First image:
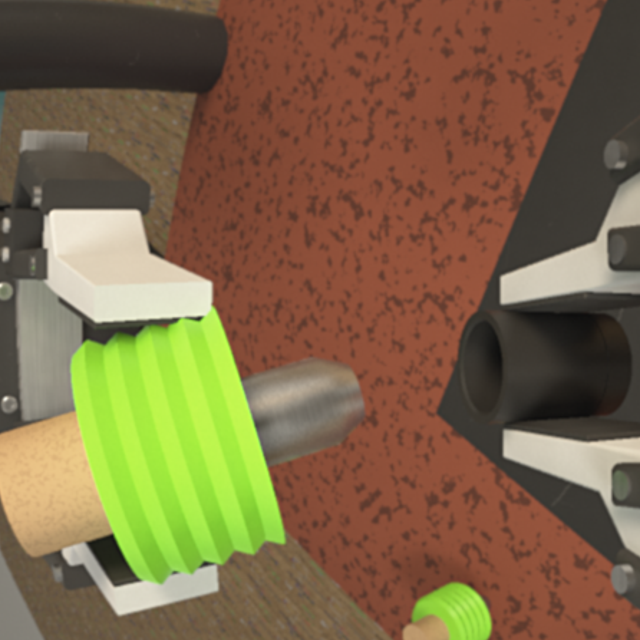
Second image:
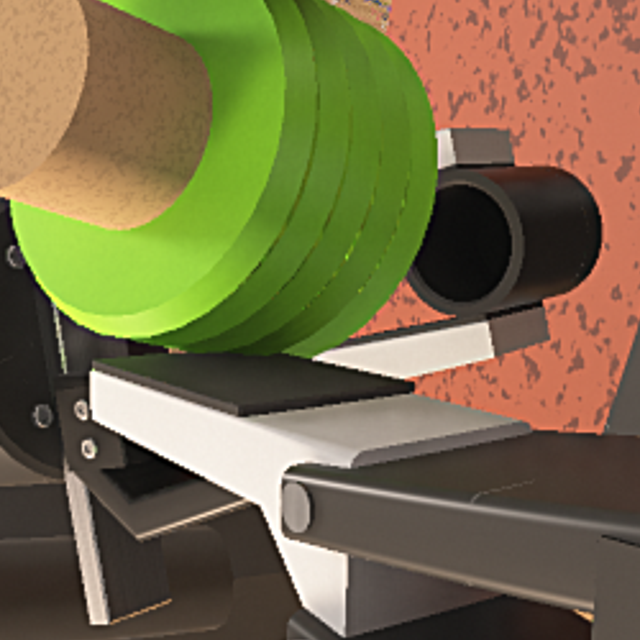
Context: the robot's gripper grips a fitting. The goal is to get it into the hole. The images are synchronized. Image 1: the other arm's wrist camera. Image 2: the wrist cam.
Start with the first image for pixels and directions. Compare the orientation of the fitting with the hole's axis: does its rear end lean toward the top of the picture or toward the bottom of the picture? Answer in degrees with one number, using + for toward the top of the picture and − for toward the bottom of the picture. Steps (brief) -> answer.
Tip at (354, 392)
50 mm back along its center line: (108, 467)
If it were straight, that would be at (96, 398)
The difference has a component of 70.1 px toward the bottom of the picture
At about 5.48 px/mm, that's 70.1 / 5.48 = 12.8 mm
Its rear end leans asin(12.8 / 50) = 15° that way, so its tip points toward the top of the picture
Answer: -15
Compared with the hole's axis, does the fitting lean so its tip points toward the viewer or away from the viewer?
Toward
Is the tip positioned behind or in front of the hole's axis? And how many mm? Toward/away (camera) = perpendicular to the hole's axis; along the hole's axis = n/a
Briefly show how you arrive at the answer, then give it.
The first image: tip at (354, 392), hole at (480, 367)
The second image: tip at (378, 222), hole at (458, 243)
Let g be the gap along the axis, d the offset away from the first image's camera, and s the offset downward in the first image
s ≈ 4.3 mm
In the first image it looks 24.9 mm out along the axis: 0.9 g + 0.44 d - 0.01 s = 24.9
In the second image it looks 10.8 mm out along the axis: 0.51 g - 0.86 d + 0.09 s = 10.8
Solving: g = 26.1 mm, d = 3.4 mm
Answer: Behind, 3.4 mm
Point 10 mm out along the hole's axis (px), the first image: (435, 368)
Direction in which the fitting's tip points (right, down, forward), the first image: [0.86, -0.27, 0.43]
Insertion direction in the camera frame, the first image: [0.88, -0.01, 0.48]
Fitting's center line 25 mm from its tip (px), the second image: (270, 181)
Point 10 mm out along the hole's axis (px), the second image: (425, 248)
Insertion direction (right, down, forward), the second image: [0.72, 0.02, 0.70]
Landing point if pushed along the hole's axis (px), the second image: (470, 212)
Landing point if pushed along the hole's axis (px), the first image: (473, 388)
